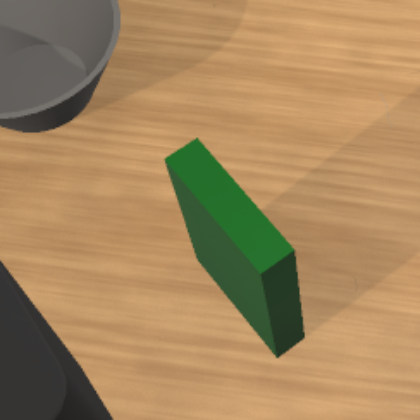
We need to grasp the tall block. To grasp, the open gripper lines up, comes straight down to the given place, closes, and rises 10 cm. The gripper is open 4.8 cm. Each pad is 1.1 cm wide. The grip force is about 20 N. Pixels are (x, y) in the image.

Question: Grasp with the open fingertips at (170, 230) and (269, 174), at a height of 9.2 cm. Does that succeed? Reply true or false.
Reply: true
